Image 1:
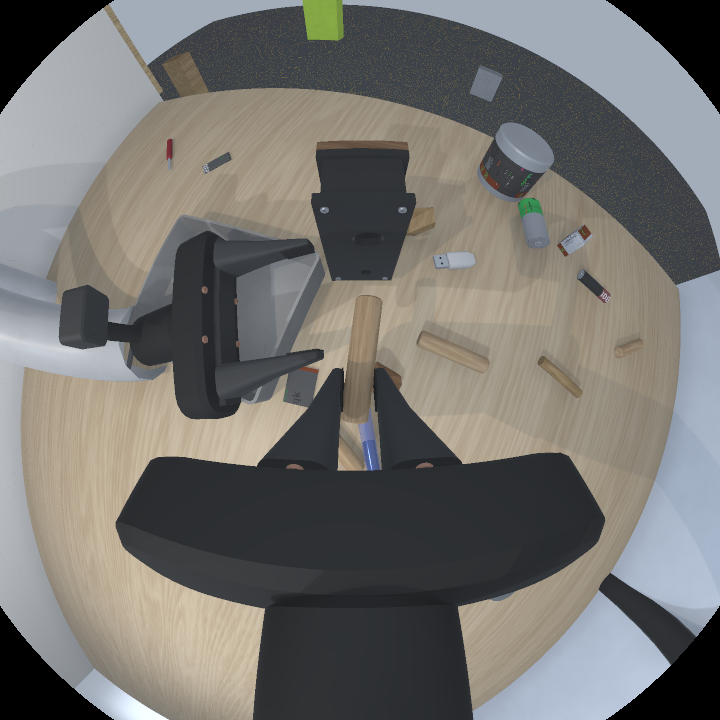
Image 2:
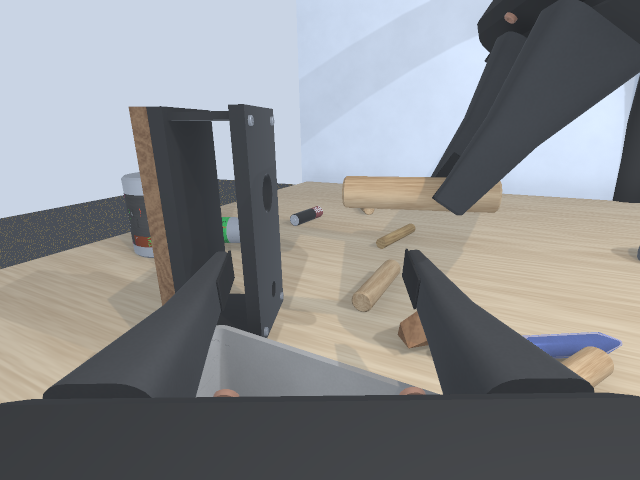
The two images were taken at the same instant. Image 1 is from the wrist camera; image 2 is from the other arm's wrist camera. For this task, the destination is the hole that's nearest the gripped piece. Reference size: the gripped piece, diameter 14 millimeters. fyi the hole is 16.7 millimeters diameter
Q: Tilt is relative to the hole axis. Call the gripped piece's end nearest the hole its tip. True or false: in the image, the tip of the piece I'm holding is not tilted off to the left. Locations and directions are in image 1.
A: True
